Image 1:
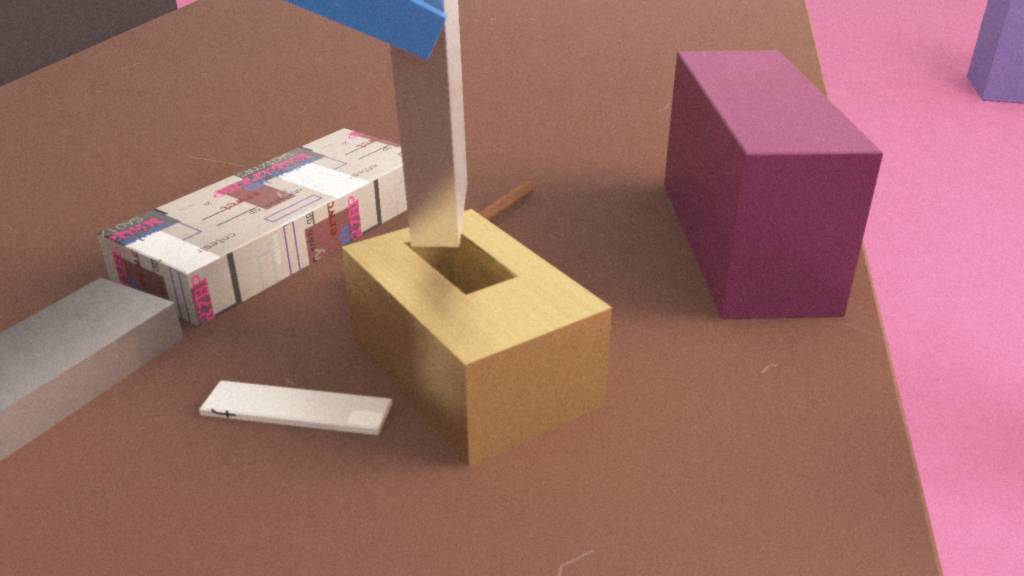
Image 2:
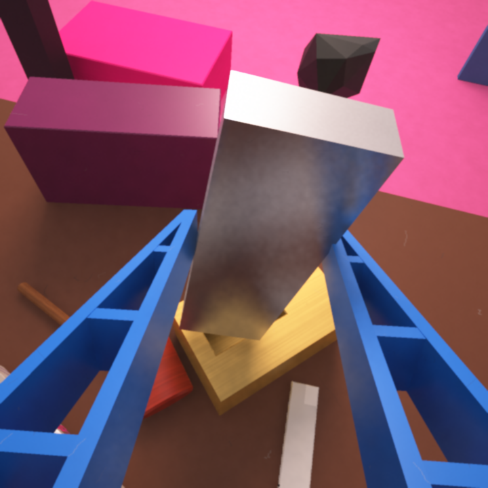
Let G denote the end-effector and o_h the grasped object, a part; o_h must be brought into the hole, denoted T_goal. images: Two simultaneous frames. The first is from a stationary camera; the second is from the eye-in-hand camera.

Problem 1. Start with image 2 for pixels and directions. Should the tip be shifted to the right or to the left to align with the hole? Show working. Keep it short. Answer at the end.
Tip at (221, 319), hole at (242, 317)
Gap along the axis ≈ 12.0 mm
Pushed straight in, it lands at (221, 328)
Its miss has a component of 19.9 px to the left
Scale that way ≈ 1.94 px/mm
Offset = 19.9 / 1.94 = 10.3 mm
Final answer: Right
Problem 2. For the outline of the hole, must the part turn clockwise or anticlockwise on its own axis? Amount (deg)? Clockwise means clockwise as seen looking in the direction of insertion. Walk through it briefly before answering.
Across its tip, its midline runs from (181, 313) to (260, 324)
Matched to the hole, that would run from (185, 337) to (254, 302)
So it's rolled about 36° clockwise
Final answer: 36° anticlockwise
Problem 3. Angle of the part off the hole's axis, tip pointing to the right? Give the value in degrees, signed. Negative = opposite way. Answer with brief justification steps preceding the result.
Tip at (221, 319)
50 mm back along its center line: (243, 271)
If it were straight, that would be at (224, 268)
The difference has a component of 19.2 px to the right
At about 2.67 px/mm, that's 19.2 / 2.67 = 7.2 mm
Its back end leans asin(7.2 / 50) = 8° that way, so its tip points to the left
Final answer: -8
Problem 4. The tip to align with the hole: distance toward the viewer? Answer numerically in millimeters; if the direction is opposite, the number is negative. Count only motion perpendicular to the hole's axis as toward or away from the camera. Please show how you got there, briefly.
Image 2: tip at (221, 319), hole at (242, 317)
Image 1: tip at (440, 213), hole at (458, 258)
Let g be the gap along the axis, d the offset away from image 2's camera, and s the offset to the right in image 2
s ≈ -10.3 mm
In image 2 it looks -2.5 mm out along the axis: 0.38 g + 0.92 d + 0.06 s = -2.5
In image 1 it looks 15.9 mm out along the axis: 0.87 g - 0.07 d - 0.49 s = 15.9
Solving: g = 11.9 mm, d = -7.0 mm
Final answer: -7.0
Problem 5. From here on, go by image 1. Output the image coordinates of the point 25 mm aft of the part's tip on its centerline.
(435, 150)
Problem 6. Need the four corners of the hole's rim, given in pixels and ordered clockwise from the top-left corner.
(403, 241), (451, 227), (516, 276), (465, 293)
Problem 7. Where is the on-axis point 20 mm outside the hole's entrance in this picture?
(456, 205)
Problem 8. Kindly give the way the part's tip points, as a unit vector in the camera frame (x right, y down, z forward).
[0.01, 0.77, 0.64]
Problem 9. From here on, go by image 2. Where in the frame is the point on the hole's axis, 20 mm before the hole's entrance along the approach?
(245, 301)
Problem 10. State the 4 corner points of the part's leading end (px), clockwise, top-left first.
(184, 298), (260, 309), (259, 340), (179, 329)
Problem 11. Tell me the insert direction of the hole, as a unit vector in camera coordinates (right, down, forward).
[-0.07, 0.54, 0.84]
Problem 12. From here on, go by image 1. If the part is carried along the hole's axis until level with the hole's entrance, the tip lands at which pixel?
(442, 243)
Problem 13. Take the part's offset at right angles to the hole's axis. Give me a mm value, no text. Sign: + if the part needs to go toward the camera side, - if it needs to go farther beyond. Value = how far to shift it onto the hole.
11.2
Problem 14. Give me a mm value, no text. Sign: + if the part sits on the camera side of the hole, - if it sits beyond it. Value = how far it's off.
-11.2
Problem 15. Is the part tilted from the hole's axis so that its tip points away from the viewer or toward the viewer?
Away
